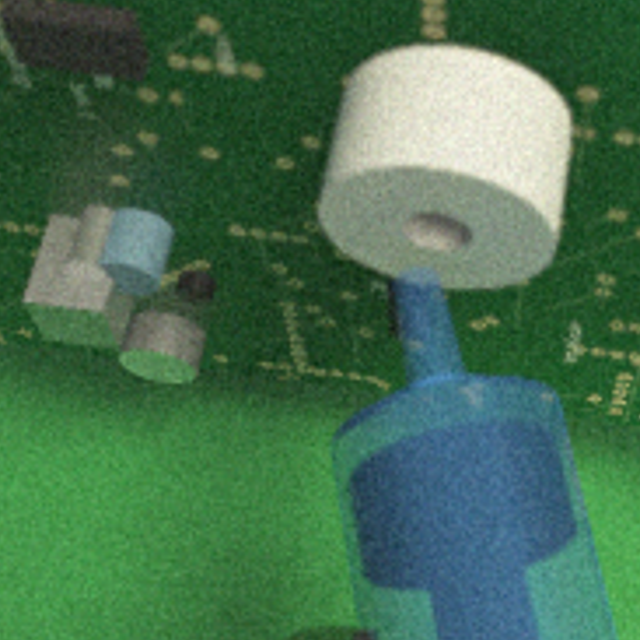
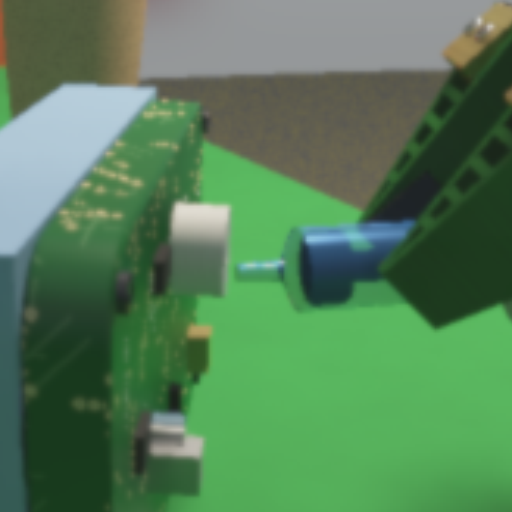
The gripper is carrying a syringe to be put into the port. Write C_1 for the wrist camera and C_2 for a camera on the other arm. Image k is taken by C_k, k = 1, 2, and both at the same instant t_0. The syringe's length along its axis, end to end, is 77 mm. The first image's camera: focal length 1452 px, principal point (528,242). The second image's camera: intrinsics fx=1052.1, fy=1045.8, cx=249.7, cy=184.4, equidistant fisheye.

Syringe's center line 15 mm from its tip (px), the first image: (455,476)
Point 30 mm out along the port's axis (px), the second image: (392,261)
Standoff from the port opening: 2.0 mm
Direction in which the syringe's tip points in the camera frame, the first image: [-0.21, -0.86, 0.47]
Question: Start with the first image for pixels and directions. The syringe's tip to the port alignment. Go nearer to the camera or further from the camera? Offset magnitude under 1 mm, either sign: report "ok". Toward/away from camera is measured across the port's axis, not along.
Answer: Nearer
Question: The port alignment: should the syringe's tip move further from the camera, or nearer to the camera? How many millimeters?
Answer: 3.7 mm nearer
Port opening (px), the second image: (227,252)
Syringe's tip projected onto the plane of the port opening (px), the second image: (225,272)
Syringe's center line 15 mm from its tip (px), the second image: (314,268)
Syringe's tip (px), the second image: (236,273)
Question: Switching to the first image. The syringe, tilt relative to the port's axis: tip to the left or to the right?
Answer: Left
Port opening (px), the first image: (437,231)
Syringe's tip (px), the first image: (415,278)
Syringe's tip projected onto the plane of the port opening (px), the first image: (420,254)
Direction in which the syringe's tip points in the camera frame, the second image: [-0.96, 0.03, -0.29]
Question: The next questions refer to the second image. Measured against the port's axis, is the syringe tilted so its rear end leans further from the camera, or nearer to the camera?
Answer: Further
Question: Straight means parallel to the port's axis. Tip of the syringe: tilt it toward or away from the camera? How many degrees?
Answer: Away, 18.5°
